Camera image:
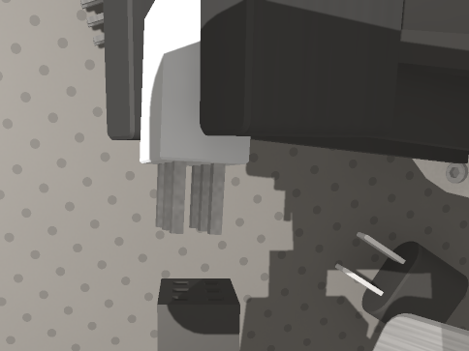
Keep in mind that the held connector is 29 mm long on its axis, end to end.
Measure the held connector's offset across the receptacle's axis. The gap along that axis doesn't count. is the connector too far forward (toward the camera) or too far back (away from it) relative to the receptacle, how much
too far forward, 8 mm

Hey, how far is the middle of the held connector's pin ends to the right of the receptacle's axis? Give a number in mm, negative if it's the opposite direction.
-2

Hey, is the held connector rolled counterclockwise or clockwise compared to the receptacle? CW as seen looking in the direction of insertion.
counterclockwise

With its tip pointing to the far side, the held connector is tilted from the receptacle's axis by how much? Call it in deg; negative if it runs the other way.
-3

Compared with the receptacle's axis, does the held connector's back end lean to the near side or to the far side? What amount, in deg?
far side, 3°

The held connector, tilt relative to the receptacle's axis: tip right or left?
left

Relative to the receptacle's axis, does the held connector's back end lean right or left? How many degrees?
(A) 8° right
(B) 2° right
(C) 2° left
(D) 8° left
B

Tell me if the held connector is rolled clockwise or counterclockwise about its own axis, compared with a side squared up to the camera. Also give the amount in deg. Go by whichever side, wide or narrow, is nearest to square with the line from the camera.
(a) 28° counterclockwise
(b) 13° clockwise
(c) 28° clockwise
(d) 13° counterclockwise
d

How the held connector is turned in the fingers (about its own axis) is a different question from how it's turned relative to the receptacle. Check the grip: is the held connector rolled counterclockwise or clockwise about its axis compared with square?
clockwise

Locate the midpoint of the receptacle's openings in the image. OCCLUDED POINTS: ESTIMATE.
(197, 290)

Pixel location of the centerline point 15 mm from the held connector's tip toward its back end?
(191, 117)

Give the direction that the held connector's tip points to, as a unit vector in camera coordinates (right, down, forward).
[-0.04, 0.98, 0.18]

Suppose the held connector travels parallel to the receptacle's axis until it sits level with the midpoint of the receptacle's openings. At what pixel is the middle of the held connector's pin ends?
(186, 304)

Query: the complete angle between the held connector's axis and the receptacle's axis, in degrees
4°
